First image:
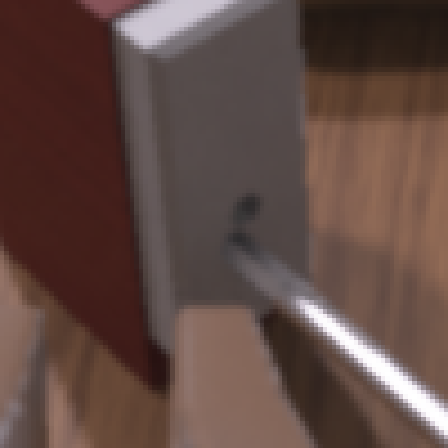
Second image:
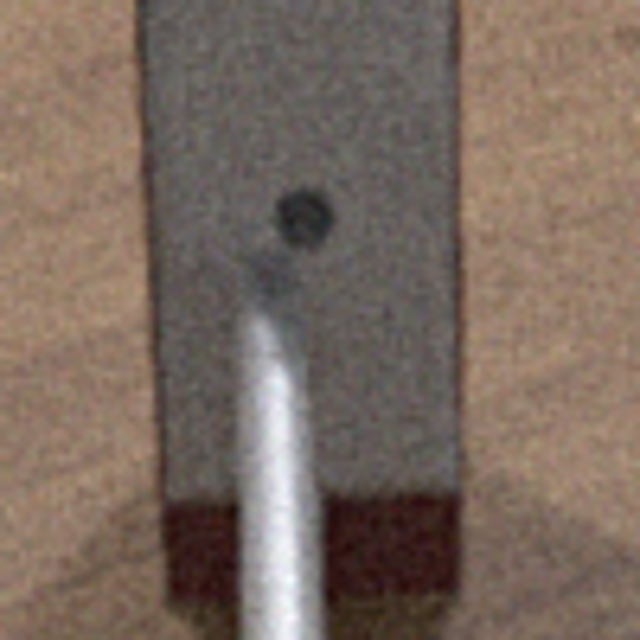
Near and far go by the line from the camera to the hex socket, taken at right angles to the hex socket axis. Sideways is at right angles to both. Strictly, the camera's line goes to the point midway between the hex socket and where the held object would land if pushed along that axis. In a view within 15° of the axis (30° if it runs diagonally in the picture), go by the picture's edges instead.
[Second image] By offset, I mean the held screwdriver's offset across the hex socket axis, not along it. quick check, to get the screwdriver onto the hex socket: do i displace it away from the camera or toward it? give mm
toward the camera, 4 mm
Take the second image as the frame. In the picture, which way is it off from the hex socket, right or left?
left
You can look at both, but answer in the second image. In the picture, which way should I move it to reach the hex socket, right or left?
right
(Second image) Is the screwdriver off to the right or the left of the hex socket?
It's off to the left.
